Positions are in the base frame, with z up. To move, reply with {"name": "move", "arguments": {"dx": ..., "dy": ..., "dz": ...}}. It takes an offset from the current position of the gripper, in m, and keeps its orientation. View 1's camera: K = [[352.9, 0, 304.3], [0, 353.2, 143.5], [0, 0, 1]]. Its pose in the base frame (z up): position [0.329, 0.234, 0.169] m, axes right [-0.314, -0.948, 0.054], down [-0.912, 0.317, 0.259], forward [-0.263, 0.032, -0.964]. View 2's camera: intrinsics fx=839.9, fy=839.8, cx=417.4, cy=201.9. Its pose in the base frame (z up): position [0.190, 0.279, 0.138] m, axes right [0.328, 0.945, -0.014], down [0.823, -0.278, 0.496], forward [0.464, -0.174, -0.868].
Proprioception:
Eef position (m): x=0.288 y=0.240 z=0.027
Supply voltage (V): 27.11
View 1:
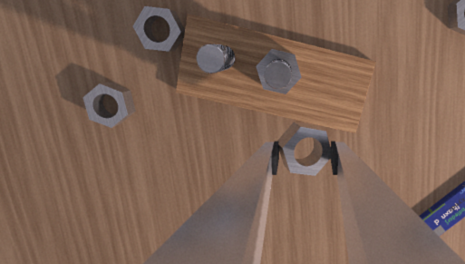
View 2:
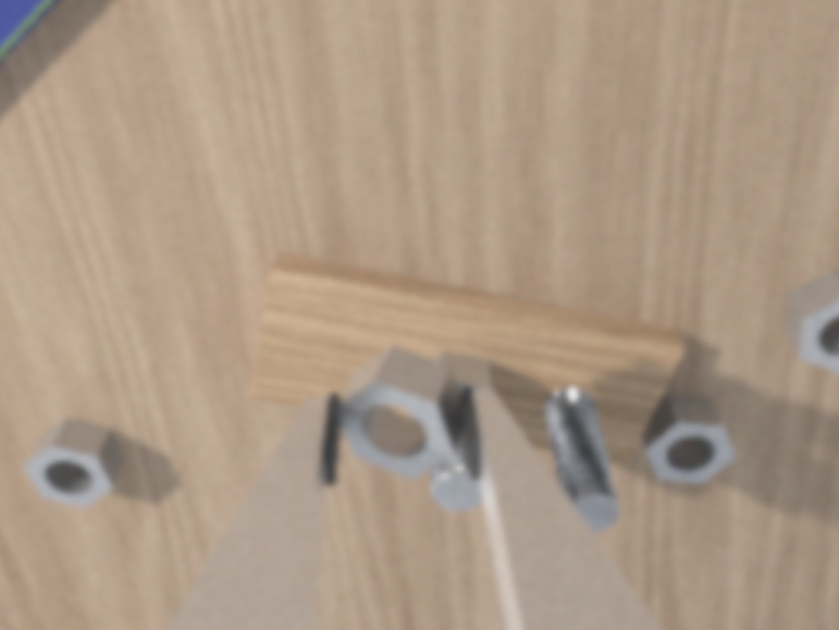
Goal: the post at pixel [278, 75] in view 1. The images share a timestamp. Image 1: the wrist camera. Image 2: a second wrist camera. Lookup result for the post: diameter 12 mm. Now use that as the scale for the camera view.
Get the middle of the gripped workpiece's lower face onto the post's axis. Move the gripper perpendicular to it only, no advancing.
{"name": "move", "arguments": {"dx": 0.031, "dy": -0.001, "dz": 0.000}}
